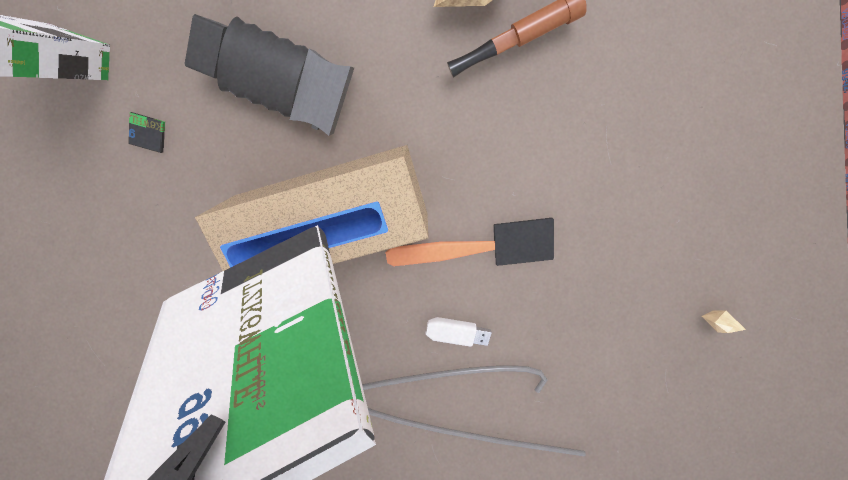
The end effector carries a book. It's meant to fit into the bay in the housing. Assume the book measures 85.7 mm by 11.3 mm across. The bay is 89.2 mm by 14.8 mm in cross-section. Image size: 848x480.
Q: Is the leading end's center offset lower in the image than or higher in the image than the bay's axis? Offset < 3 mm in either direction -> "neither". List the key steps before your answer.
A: Leading end at [248, 268], bay at [303, 239]
Gap along the axis ≈ 17.2 mm
Pushed straight in, it lands at [261, 255]
Its miss has a component of 16.4 px down in the image
Scale that way ≈ 1.7 px/mm
Offset = 16.4 / 1.7 = 9.6 mm
Answer: Lower
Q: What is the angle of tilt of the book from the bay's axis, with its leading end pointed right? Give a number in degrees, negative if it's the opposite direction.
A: -19
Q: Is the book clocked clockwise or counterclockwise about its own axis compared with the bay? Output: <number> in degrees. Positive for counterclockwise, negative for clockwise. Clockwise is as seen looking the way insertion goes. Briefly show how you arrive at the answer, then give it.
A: Across its leading end, its midline runs from [171, 306] to [322, 231]
Matched to the bay, that would run from [165, 300] to [325, 238]
So it's rolled about 6° counterclockwise
Answer: 6
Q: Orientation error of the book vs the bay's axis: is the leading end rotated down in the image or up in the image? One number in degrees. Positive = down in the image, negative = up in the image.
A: -11
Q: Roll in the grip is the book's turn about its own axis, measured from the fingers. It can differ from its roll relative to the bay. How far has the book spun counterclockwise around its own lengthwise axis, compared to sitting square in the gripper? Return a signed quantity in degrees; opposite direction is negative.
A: -32
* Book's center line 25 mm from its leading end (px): [246, 299]
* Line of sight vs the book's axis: 35°
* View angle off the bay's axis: 27°
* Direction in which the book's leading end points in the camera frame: [-0.32, -0.51, 0.80]
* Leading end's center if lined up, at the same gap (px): [293, 251]
